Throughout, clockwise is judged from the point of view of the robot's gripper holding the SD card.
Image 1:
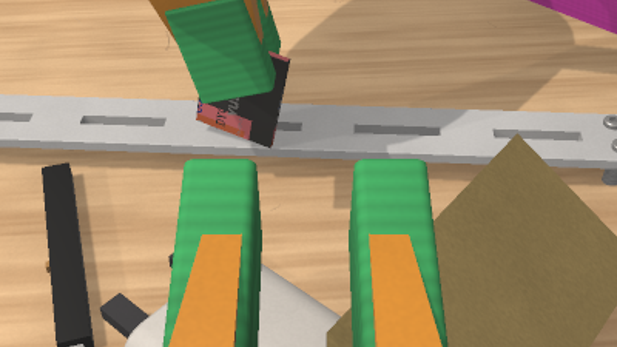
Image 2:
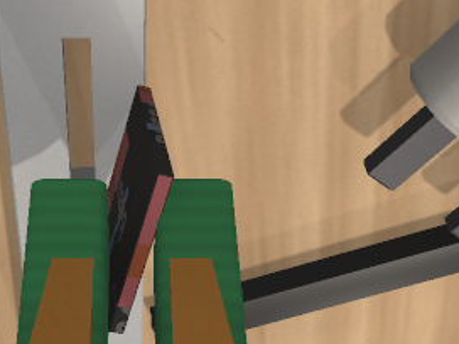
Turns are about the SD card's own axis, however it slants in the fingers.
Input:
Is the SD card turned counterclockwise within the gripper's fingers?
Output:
No
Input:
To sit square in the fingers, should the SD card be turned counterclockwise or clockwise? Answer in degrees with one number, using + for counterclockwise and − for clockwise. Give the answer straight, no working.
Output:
15.2
